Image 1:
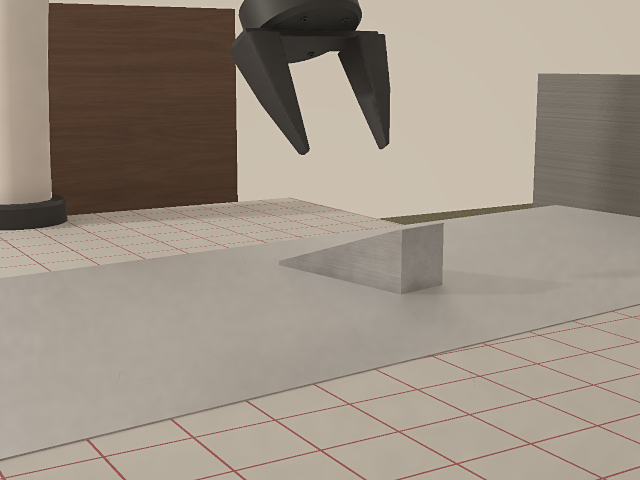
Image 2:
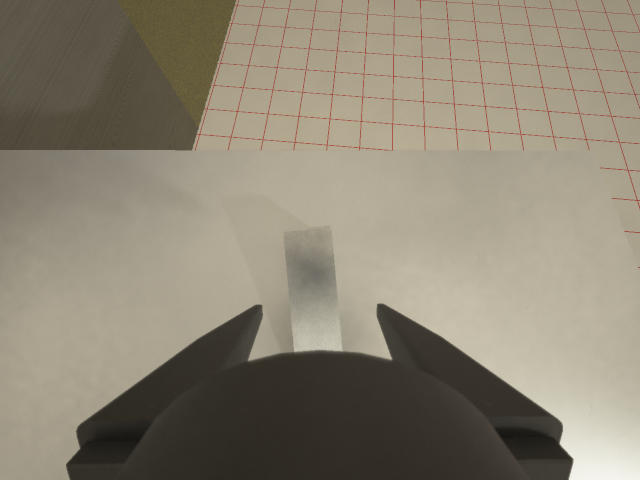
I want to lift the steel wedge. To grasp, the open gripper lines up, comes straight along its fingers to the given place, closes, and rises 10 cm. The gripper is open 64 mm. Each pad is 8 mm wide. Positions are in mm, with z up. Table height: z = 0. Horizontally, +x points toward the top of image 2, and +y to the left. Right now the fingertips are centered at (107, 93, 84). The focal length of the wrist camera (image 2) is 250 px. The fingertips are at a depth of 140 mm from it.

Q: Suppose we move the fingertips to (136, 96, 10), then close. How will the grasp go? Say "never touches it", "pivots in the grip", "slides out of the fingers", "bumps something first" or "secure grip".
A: secure grip
